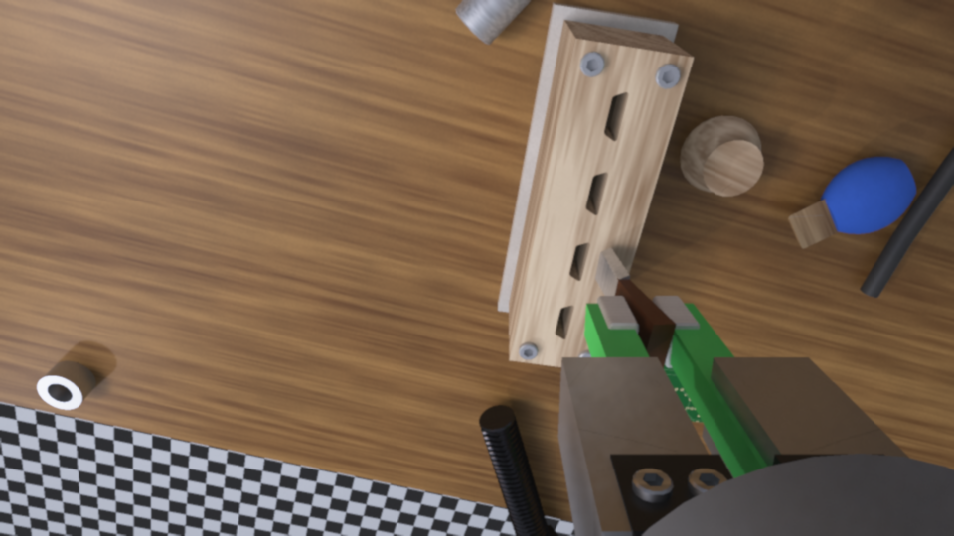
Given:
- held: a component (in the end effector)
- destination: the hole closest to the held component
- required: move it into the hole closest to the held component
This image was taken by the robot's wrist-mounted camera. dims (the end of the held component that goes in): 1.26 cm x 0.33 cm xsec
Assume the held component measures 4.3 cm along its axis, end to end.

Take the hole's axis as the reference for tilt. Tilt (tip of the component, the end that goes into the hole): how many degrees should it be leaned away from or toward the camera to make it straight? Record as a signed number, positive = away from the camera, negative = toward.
5°

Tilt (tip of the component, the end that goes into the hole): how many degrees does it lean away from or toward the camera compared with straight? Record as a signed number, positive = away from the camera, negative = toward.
-5°

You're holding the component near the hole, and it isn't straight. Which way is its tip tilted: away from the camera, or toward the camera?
toward

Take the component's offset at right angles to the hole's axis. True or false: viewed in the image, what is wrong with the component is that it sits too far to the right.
True

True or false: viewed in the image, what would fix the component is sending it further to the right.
False

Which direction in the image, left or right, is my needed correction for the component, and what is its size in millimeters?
Left, 6.6 mm

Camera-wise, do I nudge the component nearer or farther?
nearer

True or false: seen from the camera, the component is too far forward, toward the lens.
False

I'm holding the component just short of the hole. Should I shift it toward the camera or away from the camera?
I should shift it toward the camera.

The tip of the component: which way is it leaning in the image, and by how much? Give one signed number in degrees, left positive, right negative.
9°

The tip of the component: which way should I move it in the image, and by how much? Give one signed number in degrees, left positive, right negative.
-9°

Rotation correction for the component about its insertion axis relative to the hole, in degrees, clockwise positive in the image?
+4

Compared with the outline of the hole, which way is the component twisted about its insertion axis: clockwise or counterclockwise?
It's twisted counterclockwise.

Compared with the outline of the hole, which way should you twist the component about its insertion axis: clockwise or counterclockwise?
Twist it clockwise.
